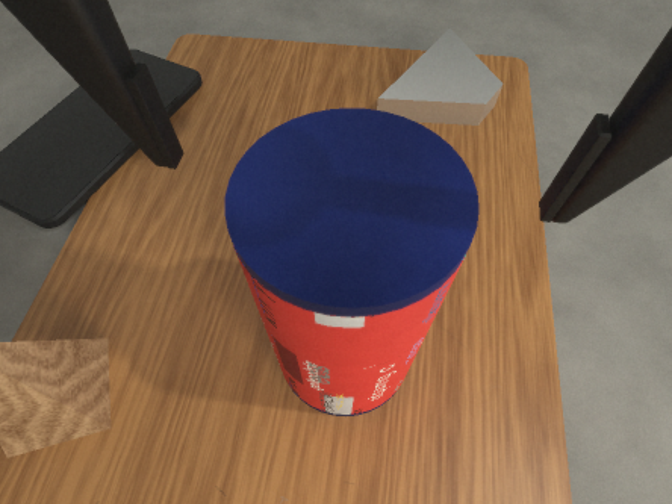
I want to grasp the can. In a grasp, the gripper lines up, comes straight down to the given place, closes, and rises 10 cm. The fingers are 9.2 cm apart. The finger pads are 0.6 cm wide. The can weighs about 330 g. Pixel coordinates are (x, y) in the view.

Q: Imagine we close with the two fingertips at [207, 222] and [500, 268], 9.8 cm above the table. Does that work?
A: Yes
